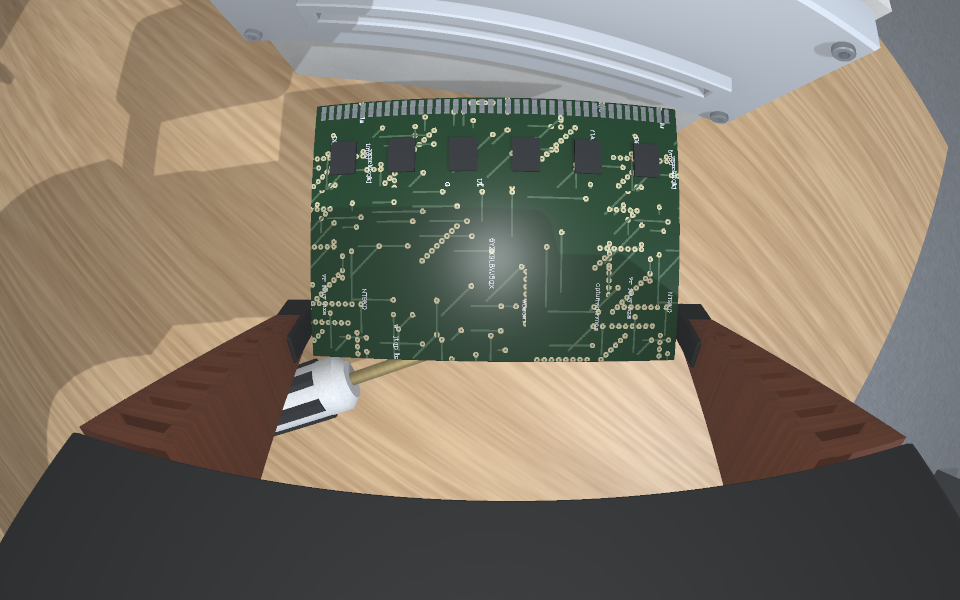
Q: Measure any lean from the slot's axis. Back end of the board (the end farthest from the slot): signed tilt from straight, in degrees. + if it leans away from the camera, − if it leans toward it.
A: 1.6°
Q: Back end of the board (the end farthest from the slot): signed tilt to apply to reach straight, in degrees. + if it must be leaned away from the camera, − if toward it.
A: -1.6°
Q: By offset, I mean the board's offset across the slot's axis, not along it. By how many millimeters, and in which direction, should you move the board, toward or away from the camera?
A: 13.8 mm toward the camera
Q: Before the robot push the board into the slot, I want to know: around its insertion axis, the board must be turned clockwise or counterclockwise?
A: Clockwise
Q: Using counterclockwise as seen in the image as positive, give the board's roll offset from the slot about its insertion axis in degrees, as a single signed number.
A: 5.0
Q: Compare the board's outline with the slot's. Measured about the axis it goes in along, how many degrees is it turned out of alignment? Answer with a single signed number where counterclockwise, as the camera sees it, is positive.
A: +5.0 degrees
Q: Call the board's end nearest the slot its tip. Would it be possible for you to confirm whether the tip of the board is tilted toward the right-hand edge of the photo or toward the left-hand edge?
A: It is tilted toward the left-hand edge.
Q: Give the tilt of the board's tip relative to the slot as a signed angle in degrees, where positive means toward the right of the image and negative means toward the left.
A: -9.1°
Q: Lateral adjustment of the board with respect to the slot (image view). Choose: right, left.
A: Right
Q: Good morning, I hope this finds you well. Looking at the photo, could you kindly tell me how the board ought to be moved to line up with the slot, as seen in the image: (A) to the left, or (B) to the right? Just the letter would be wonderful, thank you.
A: B
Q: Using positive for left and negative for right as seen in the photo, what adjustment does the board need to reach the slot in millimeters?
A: -2.6 mm
